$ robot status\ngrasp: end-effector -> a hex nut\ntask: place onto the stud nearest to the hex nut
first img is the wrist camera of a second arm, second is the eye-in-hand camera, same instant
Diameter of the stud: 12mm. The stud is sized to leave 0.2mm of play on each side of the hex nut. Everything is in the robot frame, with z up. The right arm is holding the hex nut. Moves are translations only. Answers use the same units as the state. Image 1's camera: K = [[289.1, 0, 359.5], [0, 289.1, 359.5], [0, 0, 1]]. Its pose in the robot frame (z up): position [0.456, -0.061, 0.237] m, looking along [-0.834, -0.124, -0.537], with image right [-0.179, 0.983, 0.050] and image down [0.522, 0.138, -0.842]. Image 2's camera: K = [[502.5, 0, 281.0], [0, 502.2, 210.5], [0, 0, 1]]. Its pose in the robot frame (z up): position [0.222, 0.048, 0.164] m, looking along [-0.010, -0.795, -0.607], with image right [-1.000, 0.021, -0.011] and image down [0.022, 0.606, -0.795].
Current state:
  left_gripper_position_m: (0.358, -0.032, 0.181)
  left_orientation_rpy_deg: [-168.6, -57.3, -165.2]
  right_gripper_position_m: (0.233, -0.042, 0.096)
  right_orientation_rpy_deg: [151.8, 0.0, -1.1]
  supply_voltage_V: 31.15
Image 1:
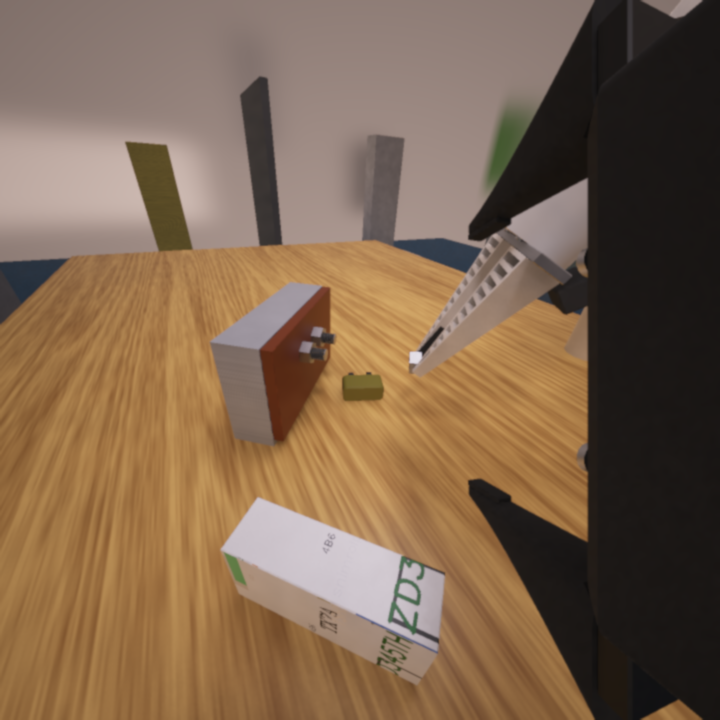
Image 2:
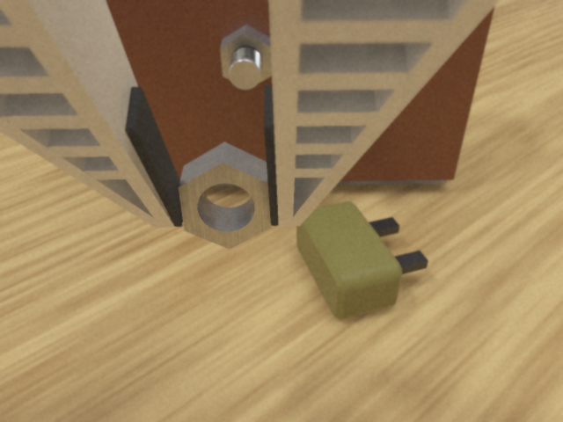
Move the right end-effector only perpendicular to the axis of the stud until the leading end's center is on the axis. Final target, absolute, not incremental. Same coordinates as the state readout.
(0.234, -0.042, 0.091)

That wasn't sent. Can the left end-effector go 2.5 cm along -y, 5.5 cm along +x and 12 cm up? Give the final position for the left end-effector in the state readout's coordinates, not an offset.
(0.413, -0.057, 0.301)
